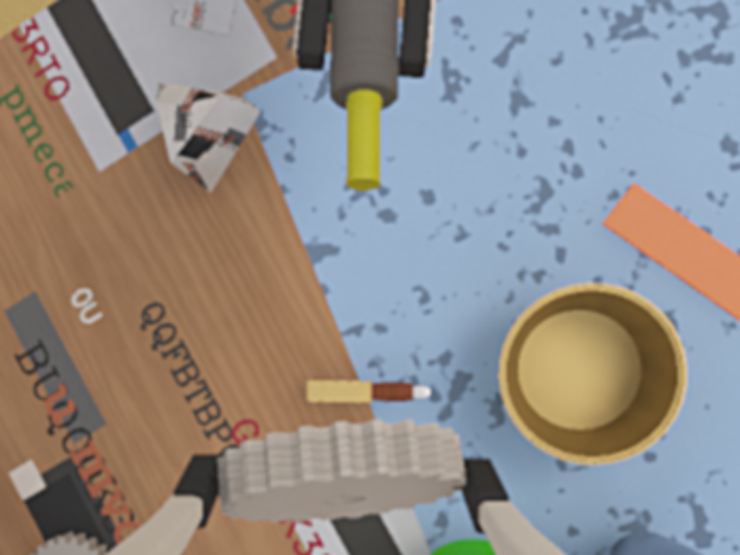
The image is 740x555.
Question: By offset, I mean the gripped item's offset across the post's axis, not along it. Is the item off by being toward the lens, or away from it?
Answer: Away from the lens, 3 mm.

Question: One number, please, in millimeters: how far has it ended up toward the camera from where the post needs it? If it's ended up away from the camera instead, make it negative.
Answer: -3 mm

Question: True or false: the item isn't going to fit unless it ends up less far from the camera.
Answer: True

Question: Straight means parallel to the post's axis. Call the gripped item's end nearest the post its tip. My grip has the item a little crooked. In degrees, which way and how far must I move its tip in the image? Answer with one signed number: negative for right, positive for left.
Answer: -7°

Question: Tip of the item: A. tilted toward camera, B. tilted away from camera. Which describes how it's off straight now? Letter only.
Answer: B

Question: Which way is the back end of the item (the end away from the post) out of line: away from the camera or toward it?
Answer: Toward it

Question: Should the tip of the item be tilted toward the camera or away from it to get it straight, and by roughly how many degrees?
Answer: Toward the camera, 8°

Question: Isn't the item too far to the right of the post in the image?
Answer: No

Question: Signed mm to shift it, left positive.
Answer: -4 mm
